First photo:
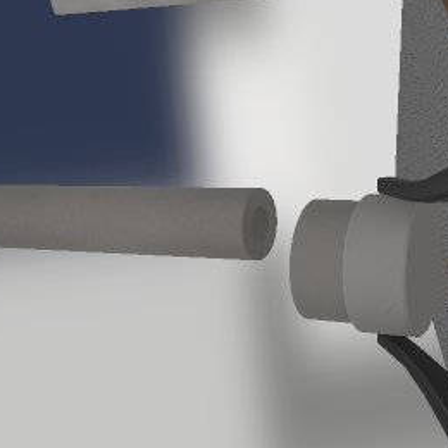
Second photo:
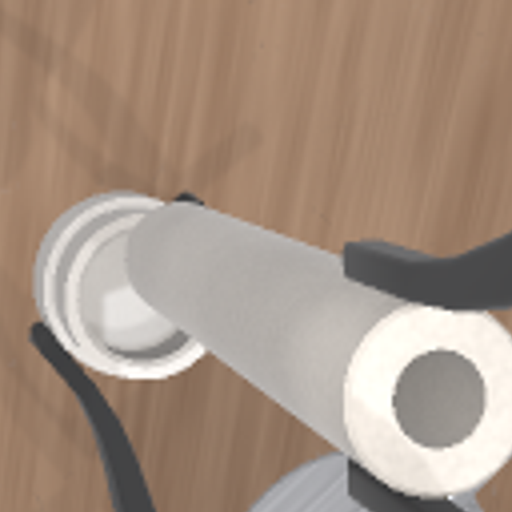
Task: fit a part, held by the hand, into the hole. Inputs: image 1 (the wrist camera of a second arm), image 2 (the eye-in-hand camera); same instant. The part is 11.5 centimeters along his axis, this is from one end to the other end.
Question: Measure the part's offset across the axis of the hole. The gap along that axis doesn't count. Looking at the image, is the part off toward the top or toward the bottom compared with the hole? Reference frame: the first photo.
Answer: It's off toward the top of the image.
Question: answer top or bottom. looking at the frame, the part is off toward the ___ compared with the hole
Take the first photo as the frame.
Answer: top
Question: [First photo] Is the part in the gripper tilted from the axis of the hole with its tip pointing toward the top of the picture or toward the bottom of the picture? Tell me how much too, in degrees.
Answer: 1° up
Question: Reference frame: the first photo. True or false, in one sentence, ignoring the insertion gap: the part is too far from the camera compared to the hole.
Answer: True, it is too far from the camera.
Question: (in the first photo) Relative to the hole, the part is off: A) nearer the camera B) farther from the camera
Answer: B
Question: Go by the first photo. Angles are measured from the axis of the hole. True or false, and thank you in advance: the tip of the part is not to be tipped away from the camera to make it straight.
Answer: False
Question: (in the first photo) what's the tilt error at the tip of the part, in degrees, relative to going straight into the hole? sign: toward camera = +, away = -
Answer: +2°
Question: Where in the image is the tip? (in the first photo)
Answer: (260,224)
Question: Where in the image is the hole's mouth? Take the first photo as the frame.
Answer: (314,258)
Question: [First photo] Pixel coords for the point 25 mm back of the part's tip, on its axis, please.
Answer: (165,221)
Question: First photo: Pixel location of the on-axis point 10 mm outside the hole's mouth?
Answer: (271,255)
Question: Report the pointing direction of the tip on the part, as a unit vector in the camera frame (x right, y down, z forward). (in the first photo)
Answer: [0.93, -0.02, -0.37]
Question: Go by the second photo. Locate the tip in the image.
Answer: (180,258)
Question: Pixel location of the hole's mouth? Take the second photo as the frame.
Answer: (147,296)
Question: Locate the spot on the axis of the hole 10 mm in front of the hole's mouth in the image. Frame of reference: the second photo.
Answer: (161,305)
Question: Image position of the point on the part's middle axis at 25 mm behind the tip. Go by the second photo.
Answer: (215,277)
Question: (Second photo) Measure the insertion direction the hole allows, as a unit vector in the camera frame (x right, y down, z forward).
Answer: [-0.26, 0.01, 0.97]
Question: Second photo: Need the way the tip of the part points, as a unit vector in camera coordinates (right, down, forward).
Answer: [-0.23, 0.02, 0.97]
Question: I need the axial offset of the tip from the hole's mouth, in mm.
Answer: 15.0
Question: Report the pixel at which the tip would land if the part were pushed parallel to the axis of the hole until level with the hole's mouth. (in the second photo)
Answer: (158,247)
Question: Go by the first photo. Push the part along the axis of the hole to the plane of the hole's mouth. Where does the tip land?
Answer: (322,227)
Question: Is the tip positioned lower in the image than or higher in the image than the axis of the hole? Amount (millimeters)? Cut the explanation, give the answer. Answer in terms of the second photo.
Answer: 7.3 mm higher
